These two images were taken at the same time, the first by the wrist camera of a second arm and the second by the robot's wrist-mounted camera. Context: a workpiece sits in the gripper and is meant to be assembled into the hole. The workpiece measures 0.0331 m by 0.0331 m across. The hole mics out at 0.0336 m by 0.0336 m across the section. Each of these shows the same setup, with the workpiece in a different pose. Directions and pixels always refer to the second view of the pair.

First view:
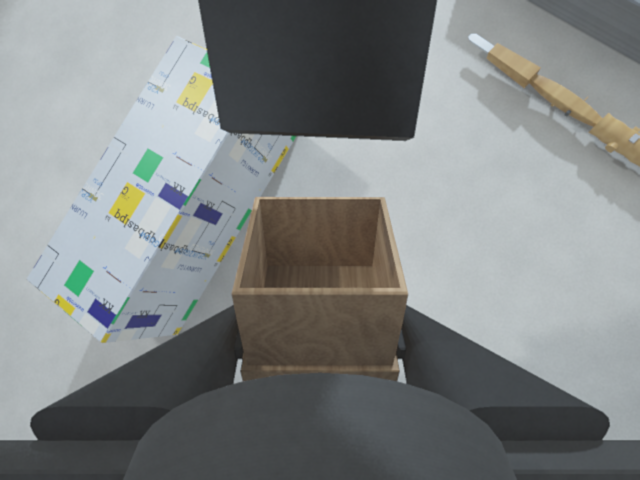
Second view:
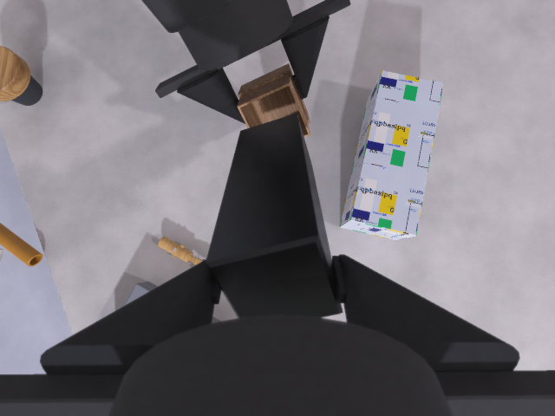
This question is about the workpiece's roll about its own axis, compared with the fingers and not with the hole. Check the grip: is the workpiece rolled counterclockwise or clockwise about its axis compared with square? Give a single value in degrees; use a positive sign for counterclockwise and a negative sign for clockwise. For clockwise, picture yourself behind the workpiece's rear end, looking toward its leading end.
17

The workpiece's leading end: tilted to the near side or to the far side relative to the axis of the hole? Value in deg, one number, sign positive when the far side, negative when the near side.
0

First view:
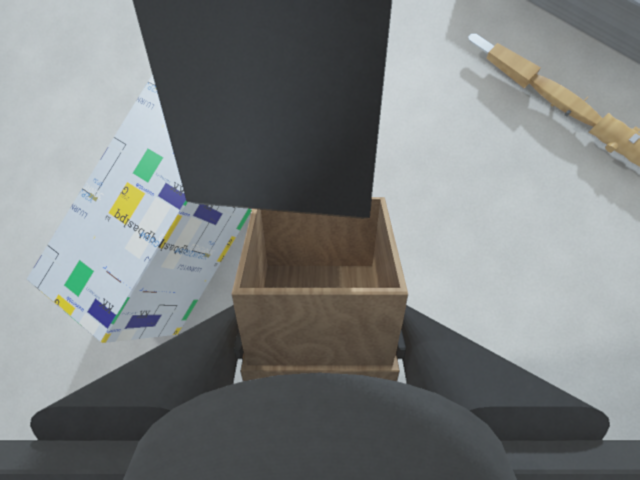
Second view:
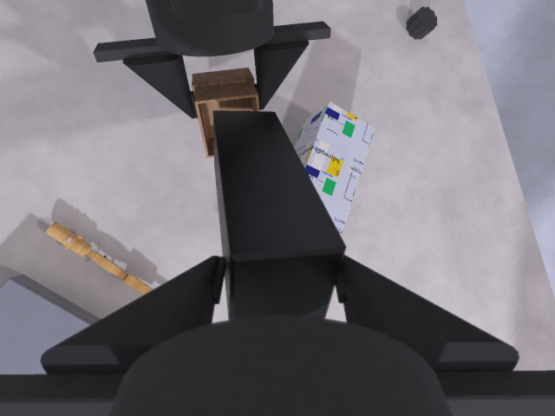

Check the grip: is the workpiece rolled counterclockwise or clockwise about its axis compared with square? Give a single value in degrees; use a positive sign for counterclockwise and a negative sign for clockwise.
-6

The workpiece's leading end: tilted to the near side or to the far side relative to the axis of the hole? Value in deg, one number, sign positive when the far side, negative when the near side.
0

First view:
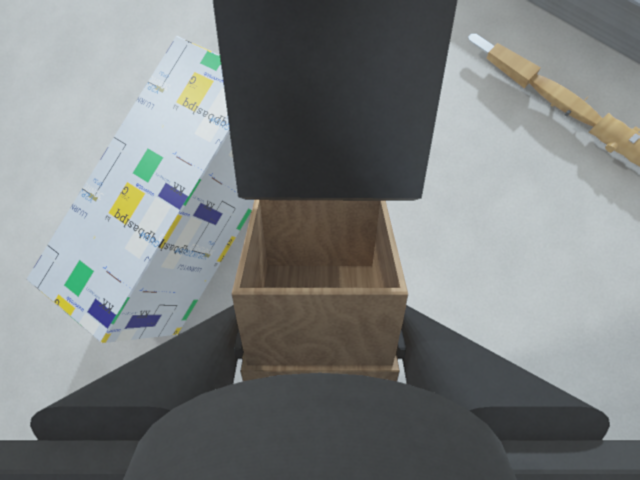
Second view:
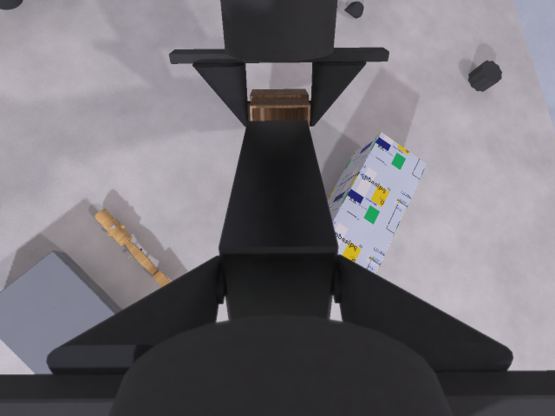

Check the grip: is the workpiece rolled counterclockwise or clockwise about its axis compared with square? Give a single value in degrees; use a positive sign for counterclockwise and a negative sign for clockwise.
0

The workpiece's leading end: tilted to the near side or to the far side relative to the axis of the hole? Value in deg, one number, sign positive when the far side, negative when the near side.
-5

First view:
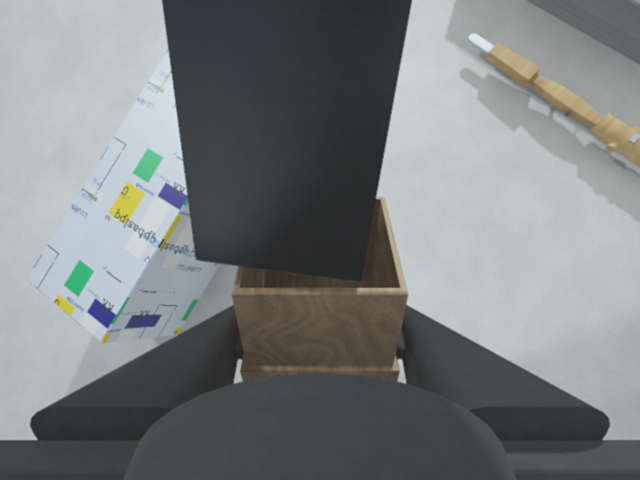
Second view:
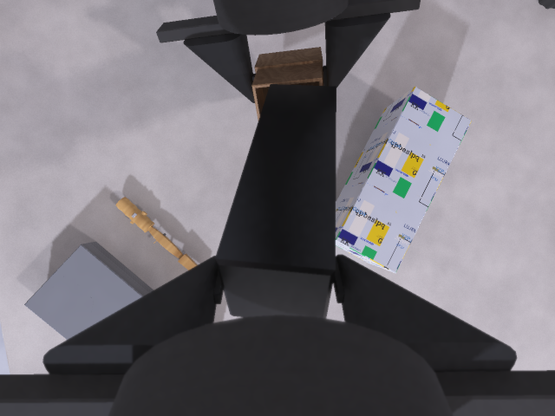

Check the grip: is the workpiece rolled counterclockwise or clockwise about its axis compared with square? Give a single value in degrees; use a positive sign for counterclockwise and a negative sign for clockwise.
1

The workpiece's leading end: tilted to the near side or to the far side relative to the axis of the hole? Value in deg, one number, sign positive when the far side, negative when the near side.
-6
